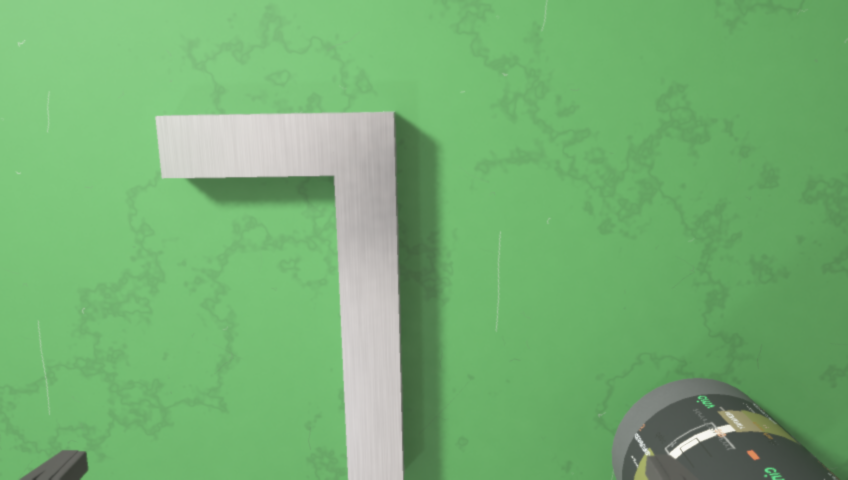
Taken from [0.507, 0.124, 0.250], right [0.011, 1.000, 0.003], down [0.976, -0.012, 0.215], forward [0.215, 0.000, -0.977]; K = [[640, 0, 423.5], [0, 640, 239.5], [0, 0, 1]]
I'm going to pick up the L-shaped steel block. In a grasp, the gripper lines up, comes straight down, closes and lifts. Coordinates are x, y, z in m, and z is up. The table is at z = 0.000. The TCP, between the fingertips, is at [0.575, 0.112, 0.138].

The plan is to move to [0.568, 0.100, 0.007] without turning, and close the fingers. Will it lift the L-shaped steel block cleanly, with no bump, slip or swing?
Yes

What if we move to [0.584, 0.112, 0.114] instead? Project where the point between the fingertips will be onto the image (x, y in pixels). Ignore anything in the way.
[378, 439]

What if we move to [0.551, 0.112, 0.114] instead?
[372, 306]

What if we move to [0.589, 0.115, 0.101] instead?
[392, 428]
